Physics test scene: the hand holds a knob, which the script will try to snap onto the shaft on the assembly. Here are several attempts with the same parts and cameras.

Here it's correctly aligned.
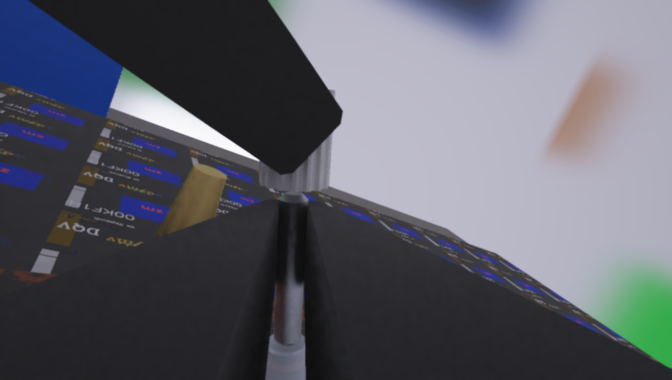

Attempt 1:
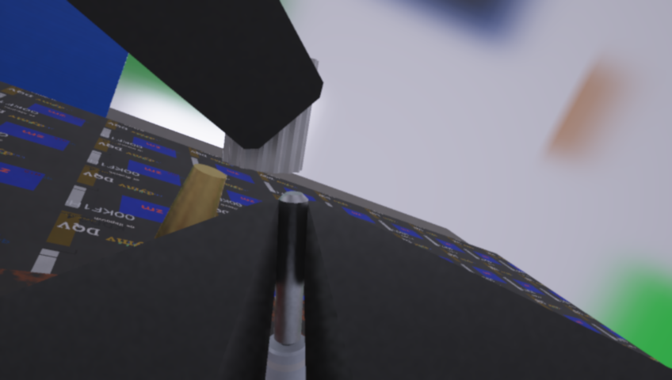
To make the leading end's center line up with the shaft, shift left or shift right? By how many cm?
Right, 0.69 cm
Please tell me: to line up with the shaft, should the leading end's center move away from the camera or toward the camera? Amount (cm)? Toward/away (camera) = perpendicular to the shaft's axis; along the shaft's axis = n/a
Away, 1.01 cm
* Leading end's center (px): (262, 164)

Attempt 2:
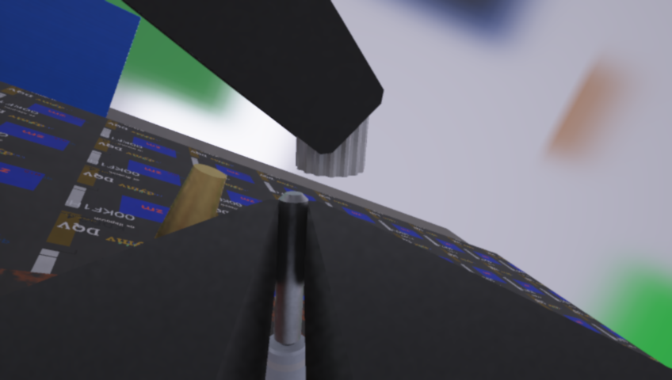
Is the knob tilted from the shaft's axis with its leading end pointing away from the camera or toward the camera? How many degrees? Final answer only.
Away, 7°
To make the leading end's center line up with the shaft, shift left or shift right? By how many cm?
Left, 0.80 cm
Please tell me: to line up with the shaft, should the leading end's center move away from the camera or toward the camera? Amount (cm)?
Toward, 0.13 cm
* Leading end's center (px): (330, 167)

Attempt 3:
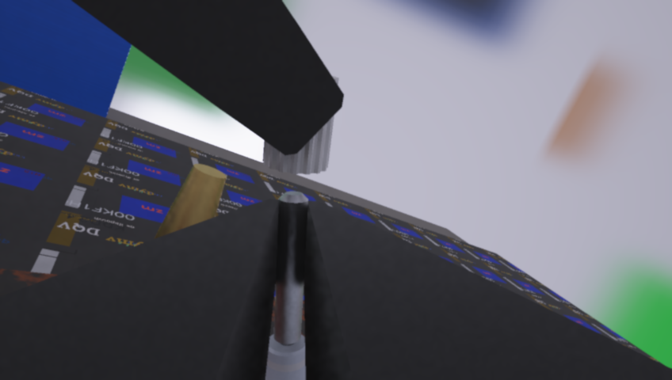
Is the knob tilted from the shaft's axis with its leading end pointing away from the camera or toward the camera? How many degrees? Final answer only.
Away, 7°
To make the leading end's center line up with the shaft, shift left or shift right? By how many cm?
0.00 cm
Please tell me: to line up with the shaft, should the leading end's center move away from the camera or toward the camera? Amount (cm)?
Toward, 0.72 cm
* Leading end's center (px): (295, 164)

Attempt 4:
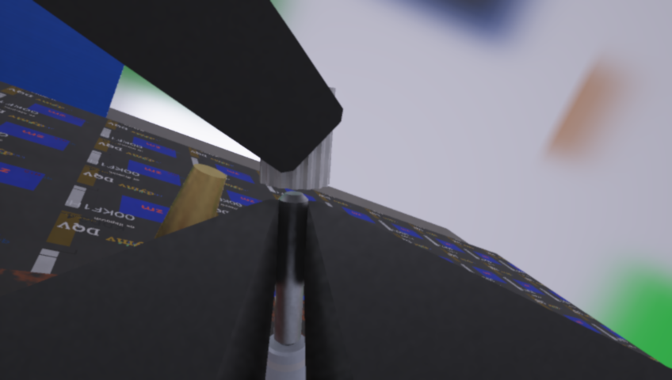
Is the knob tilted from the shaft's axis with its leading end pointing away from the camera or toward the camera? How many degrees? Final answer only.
0°
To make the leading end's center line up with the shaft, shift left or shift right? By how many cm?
Left, 0.01 cm
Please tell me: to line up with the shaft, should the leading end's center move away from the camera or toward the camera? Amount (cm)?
0.00 cm
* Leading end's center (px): (294, 182)

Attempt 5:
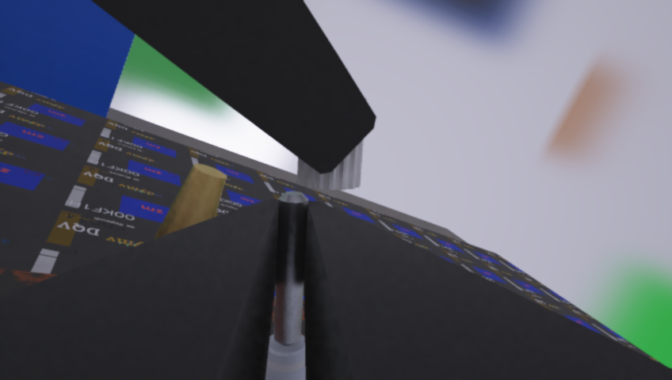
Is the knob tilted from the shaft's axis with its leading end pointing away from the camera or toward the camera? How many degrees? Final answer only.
Toward, 2°
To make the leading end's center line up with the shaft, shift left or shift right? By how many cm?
Left, 0.82 cm
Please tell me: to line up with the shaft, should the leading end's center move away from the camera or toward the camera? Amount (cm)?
Toward, 0.85 cm
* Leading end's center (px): (328, 183)

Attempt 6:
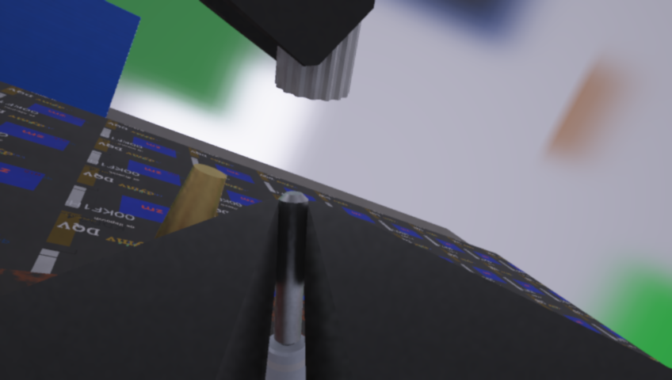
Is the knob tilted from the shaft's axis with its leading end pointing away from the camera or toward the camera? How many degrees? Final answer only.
Away, 18°
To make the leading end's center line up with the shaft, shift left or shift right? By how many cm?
Left, 0.29 cm
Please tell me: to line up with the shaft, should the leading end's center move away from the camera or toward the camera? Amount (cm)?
Away, 0.22 cm
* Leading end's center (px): (312, 88)

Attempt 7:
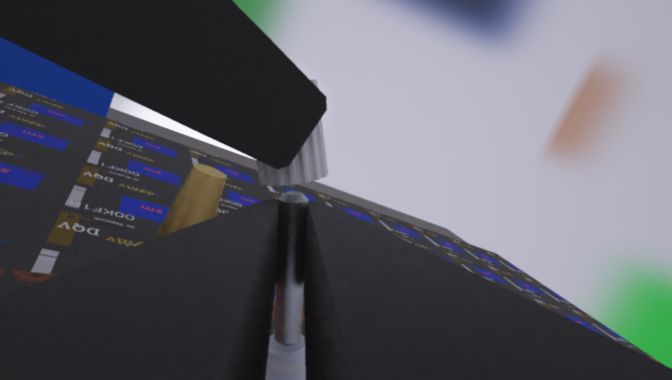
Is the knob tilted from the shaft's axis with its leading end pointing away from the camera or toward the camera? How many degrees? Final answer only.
Toward, 2°
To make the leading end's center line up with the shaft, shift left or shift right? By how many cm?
Right, 0.01 cm
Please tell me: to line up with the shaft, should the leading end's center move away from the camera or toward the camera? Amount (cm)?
Toward, 0.17 cm
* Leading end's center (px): (294, 178)
